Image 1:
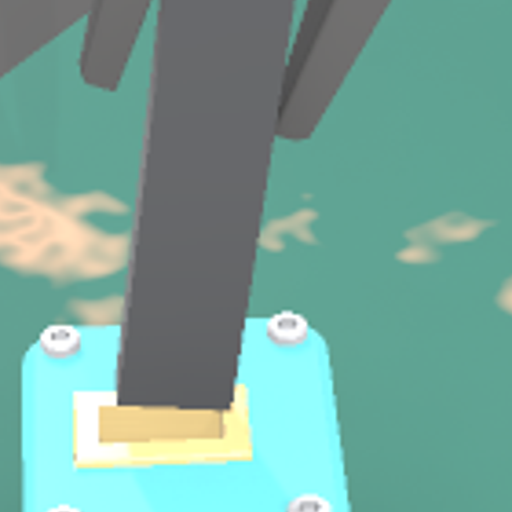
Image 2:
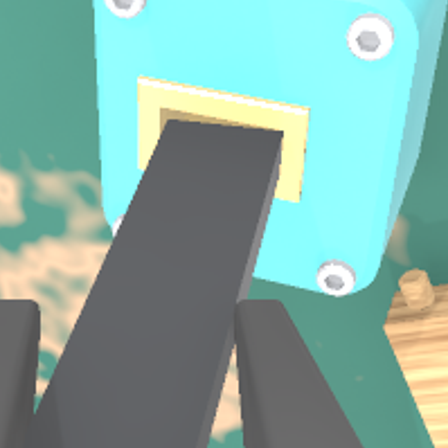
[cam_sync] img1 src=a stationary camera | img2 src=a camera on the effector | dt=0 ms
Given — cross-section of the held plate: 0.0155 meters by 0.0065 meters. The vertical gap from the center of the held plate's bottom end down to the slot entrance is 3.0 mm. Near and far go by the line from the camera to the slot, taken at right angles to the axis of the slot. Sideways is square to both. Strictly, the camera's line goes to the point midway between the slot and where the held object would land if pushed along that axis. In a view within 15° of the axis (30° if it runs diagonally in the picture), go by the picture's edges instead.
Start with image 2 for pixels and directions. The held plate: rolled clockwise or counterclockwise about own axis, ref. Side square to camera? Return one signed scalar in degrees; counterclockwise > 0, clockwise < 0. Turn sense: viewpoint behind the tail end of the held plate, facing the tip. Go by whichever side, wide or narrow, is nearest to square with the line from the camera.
14.8
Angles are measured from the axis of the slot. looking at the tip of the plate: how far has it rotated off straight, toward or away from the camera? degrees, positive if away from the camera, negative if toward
+8.3°
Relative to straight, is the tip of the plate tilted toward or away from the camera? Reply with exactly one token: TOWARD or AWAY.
AWAY
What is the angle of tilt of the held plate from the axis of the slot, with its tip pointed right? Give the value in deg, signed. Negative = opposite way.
-5.0
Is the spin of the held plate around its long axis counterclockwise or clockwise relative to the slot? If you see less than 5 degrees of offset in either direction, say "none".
none
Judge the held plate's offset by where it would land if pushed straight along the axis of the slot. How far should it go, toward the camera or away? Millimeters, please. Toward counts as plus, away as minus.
-2.3 mm
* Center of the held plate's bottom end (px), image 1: (172, 395)
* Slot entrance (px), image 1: (160, 421)
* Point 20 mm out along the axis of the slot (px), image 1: (157, 304)
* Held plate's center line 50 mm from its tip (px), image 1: (219, 56)
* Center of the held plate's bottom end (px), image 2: (224, 146)
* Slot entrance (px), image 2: (218, 143)
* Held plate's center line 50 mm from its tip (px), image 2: (140, 381)
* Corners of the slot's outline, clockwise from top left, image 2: (160, 106), (280, 130), (275, 179), (160, 155)
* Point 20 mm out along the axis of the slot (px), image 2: (168, 228)
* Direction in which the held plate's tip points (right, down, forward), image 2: [0.23, -0.61, 0.76]
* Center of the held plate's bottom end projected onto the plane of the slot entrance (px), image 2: (231, 134)
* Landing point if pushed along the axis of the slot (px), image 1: (173, 412)
